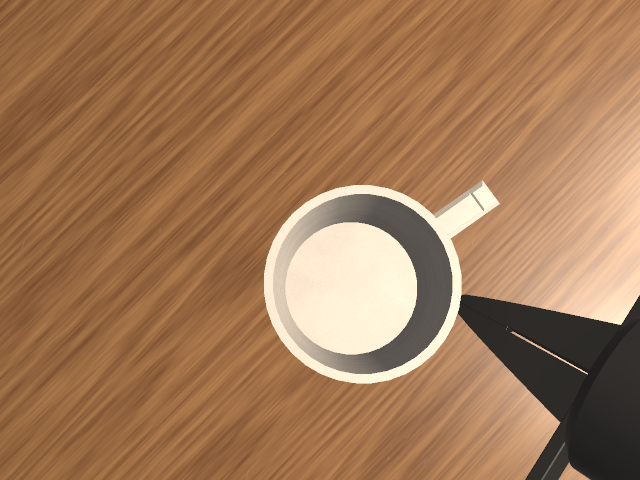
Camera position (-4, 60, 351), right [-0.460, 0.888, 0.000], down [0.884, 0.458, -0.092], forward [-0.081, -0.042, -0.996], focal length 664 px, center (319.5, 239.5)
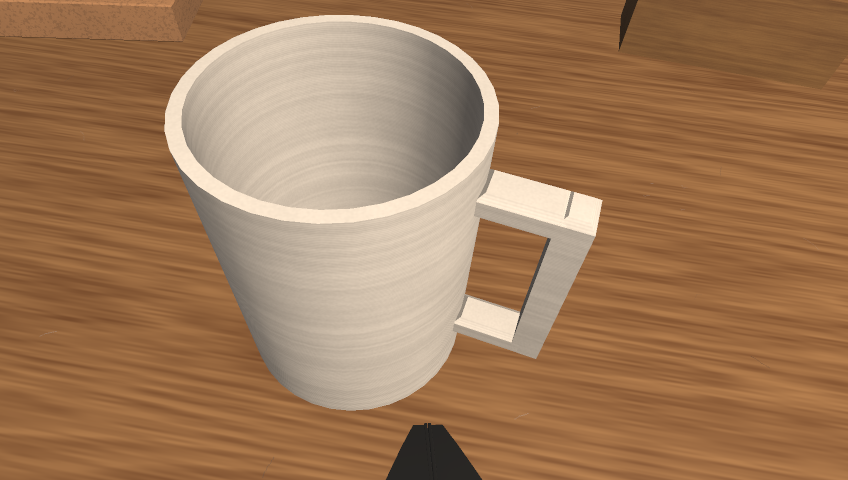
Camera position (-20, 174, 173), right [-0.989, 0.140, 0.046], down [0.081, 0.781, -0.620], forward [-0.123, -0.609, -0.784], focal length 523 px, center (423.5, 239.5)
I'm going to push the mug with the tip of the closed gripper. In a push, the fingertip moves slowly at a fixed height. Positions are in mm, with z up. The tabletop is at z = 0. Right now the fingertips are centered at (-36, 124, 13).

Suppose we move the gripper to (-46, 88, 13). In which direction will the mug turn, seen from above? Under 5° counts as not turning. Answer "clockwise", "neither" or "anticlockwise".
anticlockwise
